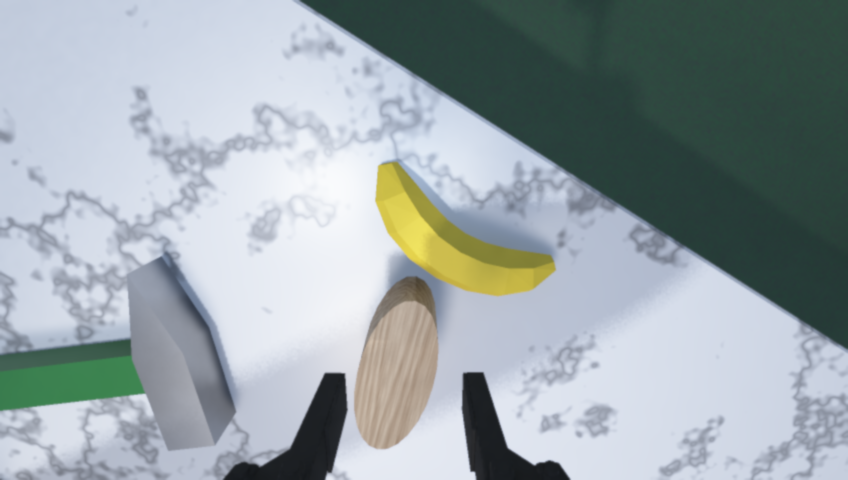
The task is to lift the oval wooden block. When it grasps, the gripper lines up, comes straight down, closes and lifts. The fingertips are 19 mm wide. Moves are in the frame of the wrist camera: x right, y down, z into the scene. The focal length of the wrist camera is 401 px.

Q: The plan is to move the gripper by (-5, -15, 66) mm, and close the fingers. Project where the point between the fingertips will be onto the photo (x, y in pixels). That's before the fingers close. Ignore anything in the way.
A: (401, 323)

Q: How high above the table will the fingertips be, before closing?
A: 20 mm

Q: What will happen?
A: It's held firmly, and lifts cleanly.

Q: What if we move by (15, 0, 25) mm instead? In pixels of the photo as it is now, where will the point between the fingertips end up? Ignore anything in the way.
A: (437, 372)

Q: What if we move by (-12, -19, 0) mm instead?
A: (377, 347)

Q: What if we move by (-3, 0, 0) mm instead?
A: (398, 391)

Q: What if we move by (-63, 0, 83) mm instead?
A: (313, 342)

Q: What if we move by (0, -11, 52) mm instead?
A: (408, 337)

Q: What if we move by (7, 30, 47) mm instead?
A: (420, 414)

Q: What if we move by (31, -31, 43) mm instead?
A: (466, 303)

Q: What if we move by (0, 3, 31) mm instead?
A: (407, 373)
